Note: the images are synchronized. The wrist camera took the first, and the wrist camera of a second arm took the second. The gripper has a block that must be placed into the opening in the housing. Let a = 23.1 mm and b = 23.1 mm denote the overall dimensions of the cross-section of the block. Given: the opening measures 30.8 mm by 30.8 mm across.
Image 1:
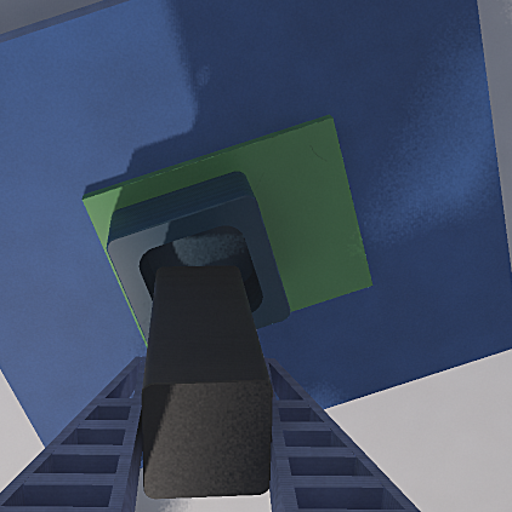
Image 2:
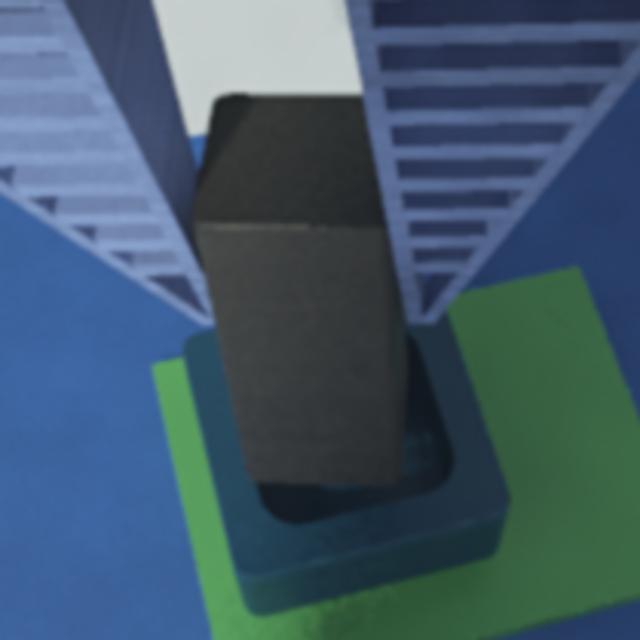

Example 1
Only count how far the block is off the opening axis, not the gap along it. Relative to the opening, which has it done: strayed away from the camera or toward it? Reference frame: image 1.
away

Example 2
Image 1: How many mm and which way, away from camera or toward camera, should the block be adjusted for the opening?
3.0 mm toward the camera.

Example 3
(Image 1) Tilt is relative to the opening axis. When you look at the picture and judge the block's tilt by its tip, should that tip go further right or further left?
The tip should go further left.

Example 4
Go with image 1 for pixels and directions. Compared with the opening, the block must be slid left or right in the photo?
Right

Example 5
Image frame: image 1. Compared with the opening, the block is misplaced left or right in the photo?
Left

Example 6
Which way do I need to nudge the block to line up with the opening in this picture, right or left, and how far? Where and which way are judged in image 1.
Right, 2.1 mm

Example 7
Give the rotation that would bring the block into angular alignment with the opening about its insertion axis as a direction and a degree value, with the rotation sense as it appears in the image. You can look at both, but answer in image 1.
anticlockwise 18 deg

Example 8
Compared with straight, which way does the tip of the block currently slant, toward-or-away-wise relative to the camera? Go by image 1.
Away from the camera
